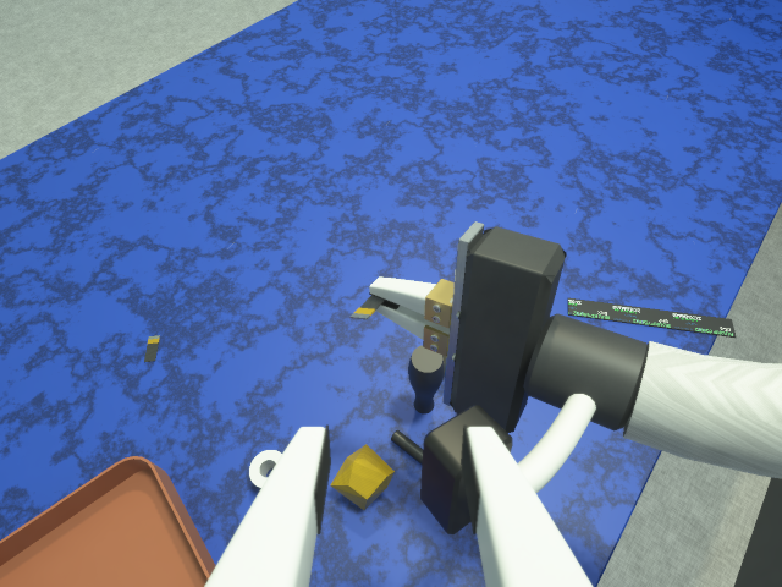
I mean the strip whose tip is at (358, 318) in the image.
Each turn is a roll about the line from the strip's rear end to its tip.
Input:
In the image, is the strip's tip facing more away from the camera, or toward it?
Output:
toward
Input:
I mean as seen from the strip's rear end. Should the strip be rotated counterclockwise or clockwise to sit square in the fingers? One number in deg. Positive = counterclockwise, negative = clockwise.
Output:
18
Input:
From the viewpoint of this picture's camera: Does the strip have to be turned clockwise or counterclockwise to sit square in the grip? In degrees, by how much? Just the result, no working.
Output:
clockwise, 18°
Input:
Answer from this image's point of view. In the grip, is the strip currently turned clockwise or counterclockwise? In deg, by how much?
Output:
counterclockwise, 18°
